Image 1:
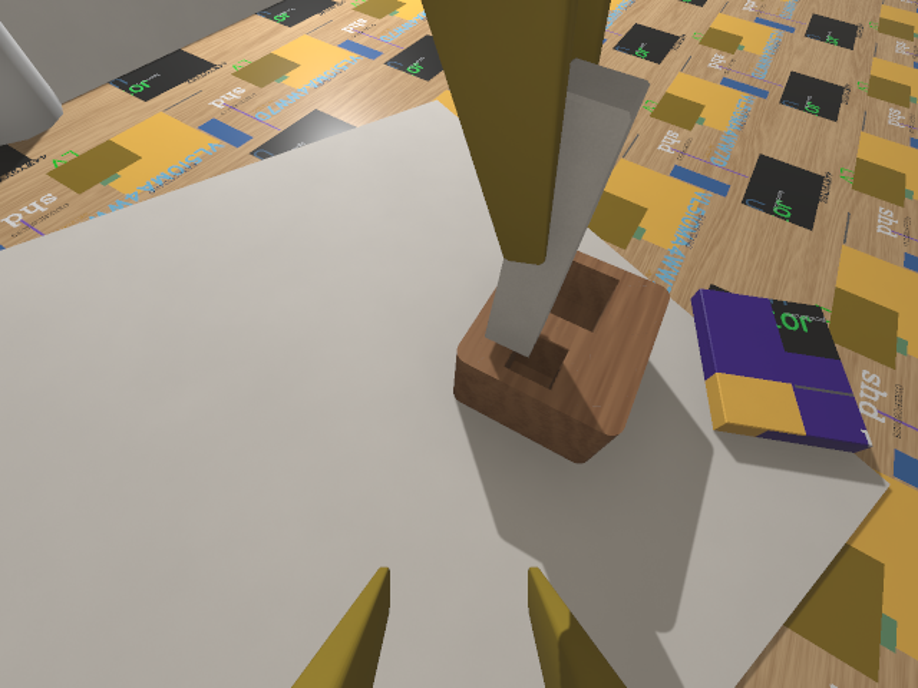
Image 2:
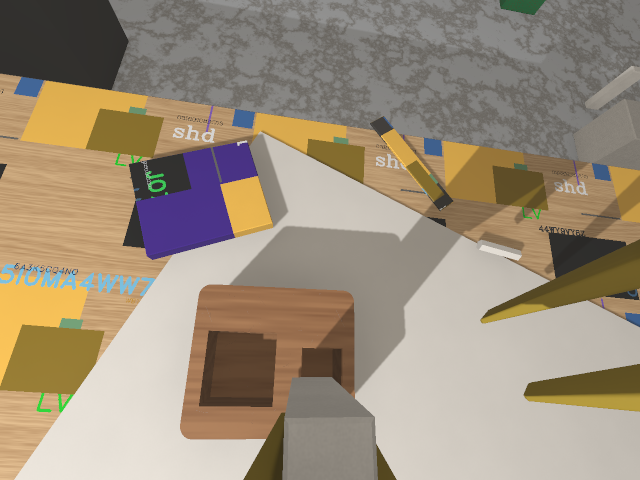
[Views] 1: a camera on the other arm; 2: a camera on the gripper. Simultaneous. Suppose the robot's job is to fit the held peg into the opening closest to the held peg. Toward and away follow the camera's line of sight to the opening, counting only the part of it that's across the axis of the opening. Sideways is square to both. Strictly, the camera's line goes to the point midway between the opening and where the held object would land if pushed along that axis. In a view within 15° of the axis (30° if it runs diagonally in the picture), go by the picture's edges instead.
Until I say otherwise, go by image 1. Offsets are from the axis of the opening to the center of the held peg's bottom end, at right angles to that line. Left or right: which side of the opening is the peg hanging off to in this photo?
left
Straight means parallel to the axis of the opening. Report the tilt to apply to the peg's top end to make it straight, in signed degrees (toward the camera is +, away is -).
+4°
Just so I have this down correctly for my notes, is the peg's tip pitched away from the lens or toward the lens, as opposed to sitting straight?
Toward
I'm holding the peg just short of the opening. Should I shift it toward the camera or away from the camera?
I should shift it toward the camera.
